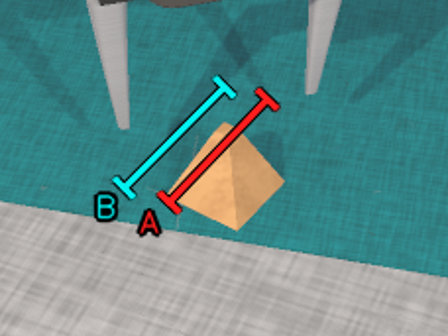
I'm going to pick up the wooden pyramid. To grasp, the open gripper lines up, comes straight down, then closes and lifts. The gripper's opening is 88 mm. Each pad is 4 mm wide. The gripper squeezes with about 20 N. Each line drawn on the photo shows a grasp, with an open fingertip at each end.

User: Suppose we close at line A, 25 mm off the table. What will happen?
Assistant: It's held firmly, and lifts cleanly.
